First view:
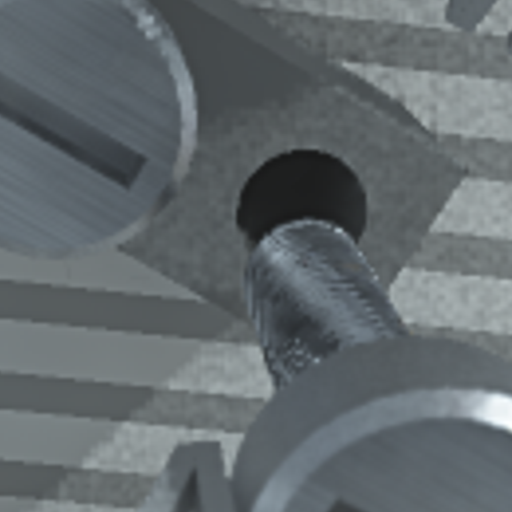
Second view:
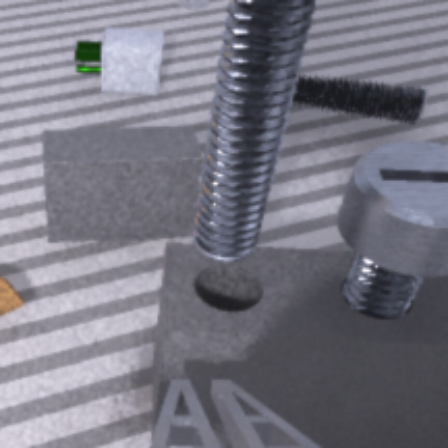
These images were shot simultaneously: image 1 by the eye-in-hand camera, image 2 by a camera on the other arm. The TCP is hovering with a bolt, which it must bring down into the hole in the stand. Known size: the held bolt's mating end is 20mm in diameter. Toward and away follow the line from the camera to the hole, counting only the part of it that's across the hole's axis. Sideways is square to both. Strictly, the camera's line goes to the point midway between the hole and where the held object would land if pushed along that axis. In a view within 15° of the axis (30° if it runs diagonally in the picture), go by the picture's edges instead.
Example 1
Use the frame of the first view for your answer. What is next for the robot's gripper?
Shift the bolt 4.0 mm right and 6.1 mm to the near side. Then guide it straight in.
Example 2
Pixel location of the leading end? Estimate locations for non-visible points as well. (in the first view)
x=304, y=278
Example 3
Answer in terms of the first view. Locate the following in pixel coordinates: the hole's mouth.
x=301, y=213
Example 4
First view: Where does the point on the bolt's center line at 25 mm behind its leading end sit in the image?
x=326, y=329
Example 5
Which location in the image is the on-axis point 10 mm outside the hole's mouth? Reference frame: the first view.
x=309, y=229
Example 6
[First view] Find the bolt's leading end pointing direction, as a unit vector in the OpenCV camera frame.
[-0.02, -0.36, 0.93]
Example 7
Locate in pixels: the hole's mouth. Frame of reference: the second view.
x=228, y=287
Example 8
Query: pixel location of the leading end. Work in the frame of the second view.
x=224, y=241
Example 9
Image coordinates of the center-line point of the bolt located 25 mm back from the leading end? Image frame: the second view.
x=238, y=171
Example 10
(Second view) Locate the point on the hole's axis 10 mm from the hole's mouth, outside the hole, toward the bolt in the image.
x=233, y=263
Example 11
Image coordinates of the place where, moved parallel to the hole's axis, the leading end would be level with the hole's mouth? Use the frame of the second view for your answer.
x=217, y=272
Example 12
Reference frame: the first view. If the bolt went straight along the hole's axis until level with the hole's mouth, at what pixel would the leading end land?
x=295, y=256
